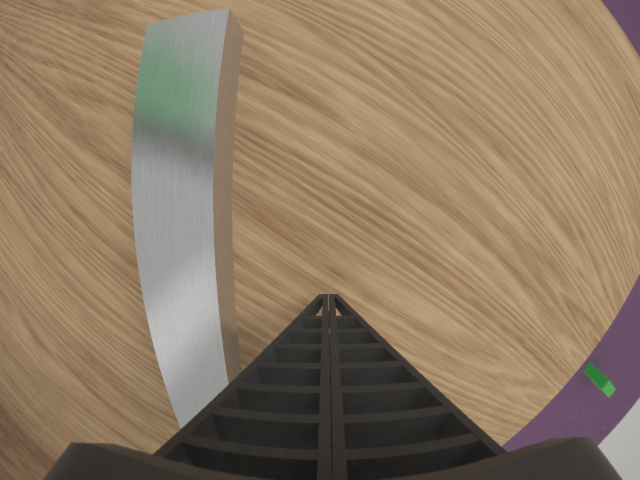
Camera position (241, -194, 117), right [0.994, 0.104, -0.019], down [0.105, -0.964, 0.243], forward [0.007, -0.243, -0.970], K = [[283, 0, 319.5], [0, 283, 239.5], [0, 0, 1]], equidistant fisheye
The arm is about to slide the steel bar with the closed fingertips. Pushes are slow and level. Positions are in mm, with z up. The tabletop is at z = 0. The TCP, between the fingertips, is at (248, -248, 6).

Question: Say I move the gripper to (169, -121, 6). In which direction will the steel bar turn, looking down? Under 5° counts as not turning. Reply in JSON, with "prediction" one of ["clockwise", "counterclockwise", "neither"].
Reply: {"prediction": "counterclockwise"}

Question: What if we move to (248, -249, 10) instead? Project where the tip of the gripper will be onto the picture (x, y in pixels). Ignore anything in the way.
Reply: (328, 305)
